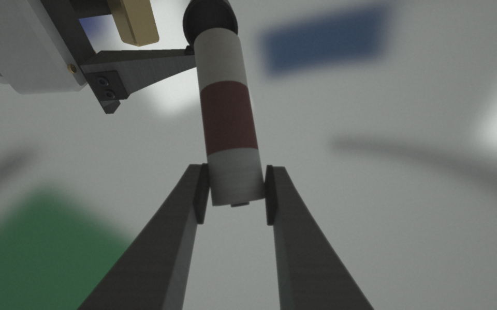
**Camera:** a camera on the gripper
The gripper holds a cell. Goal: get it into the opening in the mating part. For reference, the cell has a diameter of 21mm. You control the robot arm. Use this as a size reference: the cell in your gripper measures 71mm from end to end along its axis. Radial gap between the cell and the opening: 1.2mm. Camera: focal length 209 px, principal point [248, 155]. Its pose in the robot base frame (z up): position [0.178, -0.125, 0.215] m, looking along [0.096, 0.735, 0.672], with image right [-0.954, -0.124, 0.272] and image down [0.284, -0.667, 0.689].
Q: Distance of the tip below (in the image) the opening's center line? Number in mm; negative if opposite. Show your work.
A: Tip at [217, 45], opening at [210, 29]
Gap along the axis ≈ 13.6 mm
Pushed straight in, it lands at [217, 37]
Its miss has a component of 8.4 px down in the image
Scale that way ≈ 2.3 px/mm
Offset = 8.4 / 2.3 = 3.7 mm
Answer: 3.7
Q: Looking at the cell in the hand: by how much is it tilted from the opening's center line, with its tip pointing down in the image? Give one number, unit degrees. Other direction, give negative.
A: -35
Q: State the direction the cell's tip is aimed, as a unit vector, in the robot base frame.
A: [-0.11, 0.81, -0.57]
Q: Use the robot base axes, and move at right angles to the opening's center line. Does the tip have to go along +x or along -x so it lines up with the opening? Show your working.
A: Move right ≈ -2.6 mm, along [-0.96, 0.00, 0.27]
Move down in the image ≈ -3.7 mm, along [0.27, 0.01, 0.96]
x: -2.6 × -0.96 + -3.7 × 0.27 = 1.5 mm
Answer: +x
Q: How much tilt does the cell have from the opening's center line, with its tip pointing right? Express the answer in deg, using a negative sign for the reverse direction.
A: -3
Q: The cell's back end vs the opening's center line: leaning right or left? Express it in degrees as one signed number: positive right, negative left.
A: 3
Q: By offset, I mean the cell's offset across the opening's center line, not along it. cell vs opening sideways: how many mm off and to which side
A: 2.6 mm, right
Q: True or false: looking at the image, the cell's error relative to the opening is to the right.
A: True
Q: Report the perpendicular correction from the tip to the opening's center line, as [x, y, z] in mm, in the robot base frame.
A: [1.5, -0.1, -4.2]
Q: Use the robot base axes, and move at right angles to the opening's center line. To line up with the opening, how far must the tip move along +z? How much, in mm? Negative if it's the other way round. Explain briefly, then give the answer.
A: Move right ≈ -2.6 mm, along [-0.96, 0.00, 0.27]
Move down in the image ≈ -3.7 mm, along [0.27, 0.01, 0.96]
z: -2.6 × 0.27 + -3.7 × 0.96 = -4.3 mm
Answer: -4.3
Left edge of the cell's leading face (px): [194, 47]
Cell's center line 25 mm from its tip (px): [224, 96]
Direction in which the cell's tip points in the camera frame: [-0.15, -0.97, 0.20]
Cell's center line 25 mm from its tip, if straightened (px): [219, 66]
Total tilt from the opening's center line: 35°
